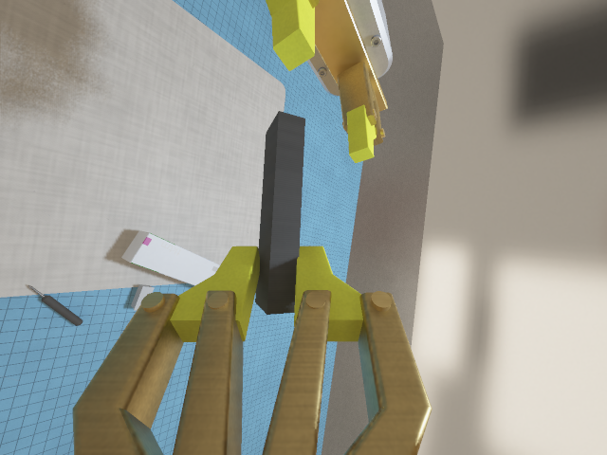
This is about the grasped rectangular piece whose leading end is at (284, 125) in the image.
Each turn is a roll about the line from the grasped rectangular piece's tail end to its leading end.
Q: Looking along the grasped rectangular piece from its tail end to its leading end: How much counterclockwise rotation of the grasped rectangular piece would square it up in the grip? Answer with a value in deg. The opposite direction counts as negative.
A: 24
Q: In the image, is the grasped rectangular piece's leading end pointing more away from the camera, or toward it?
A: Away
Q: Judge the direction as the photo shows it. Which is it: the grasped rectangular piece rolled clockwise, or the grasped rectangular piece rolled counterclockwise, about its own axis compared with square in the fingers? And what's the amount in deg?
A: Clockwise, 24 degrees
